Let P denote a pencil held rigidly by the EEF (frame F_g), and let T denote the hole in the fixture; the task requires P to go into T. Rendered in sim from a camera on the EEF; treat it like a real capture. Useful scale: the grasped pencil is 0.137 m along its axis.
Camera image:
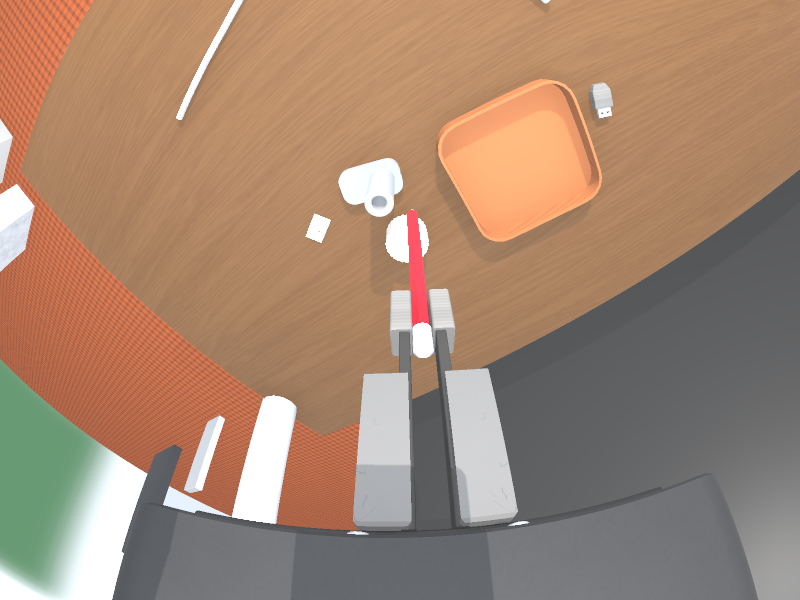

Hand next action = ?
Move the pencil 23 mm to the left. Then push it straight in.

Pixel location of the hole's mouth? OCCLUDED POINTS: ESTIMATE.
(379, 203)

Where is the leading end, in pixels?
(411, 209)

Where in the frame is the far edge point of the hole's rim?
(379, 210)

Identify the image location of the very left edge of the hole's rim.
(371, 203)

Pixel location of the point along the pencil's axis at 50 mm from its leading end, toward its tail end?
(414, 242)

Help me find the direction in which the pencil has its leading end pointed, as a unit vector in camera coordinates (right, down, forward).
[0.00, -0.60, 0.80]

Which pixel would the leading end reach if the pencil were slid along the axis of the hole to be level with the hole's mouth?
(411, 204)

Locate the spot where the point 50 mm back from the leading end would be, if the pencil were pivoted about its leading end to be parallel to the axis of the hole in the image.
(414, 242)

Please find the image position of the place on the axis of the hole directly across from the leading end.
(378, 207)
